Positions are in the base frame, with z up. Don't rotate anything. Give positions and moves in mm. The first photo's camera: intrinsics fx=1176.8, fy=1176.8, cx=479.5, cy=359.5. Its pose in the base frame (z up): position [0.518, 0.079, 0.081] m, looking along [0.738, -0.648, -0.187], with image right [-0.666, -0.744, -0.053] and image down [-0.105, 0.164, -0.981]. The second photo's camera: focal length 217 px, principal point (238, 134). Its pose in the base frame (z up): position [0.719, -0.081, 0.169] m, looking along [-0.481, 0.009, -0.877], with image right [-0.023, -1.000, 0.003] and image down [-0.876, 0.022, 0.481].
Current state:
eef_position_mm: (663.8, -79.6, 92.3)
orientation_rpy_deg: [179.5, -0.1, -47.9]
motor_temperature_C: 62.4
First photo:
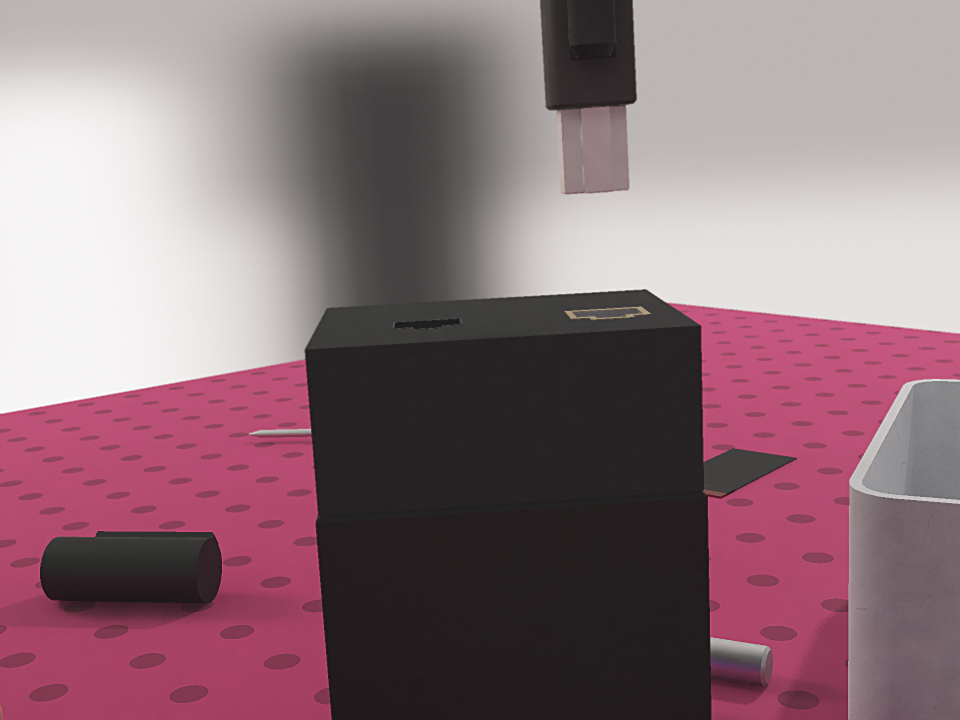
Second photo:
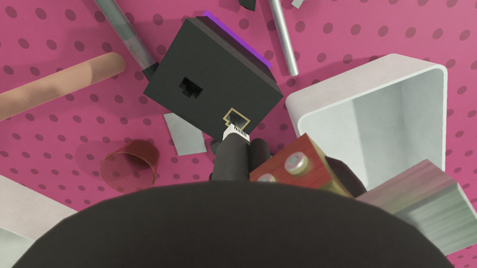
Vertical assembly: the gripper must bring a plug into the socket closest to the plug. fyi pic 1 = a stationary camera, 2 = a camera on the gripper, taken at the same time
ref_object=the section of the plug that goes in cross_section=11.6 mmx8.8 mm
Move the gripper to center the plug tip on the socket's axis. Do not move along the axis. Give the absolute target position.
(661.7, -79.5, 92.3)
